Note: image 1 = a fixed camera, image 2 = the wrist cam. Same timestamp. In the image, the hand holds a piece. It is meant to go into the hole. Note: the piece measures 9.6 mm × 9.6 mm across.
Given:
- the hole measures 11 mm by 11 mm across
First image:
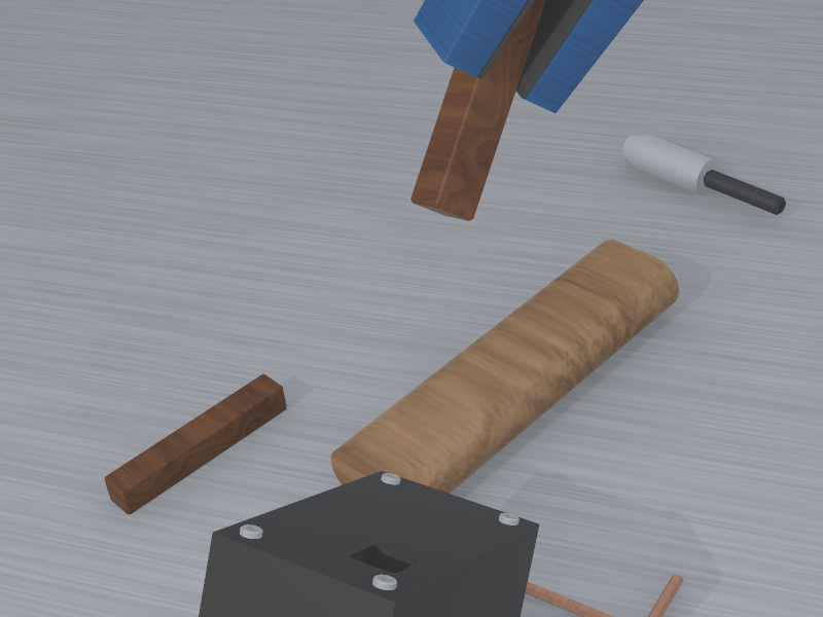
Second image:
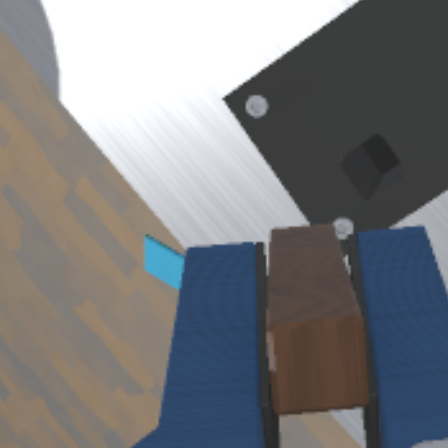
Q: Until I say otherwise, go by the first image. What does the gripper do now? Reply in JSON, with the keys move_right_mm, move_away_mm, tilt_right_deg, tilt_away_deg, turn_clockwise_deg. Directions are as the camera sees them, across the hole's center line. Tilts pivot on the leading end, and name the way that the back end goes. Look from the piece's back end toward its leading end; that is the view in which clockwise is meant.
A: {"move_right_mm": 1.8, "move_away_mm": -0.8, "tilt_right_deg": -8, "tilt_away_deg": -11, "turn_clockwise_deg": -30}
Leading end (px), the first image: x=440, y=212
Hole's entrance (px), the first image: x=384, y=558
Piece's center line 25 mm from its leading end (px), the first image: x=481, y=89
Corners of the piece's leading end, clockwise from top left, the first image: x=412, y=203, x=436, y=208, x=469, y=221, x=445, y=215
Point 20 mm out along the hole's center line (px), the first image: x=402, y=464
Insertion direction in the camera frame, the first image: [-0.18, 0.97, 0.18]
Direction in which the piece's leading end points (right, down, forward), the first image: [-0.31, 0.95, -0.01]
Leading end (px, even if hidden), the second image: x=304, y=257
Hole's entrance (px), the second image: x=372, y=167
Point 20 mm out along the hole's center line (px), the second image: x=359, y=190
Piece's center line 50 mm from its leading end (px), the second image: x=315, y=345
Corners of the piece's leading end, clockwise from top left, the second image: x=274, y=232, x=330, y=226, x=335, y=281, x=279, y=286
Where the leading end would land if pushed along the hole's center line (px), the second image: x=367, y=160
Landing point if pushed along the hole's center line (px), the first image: x=376, y=555
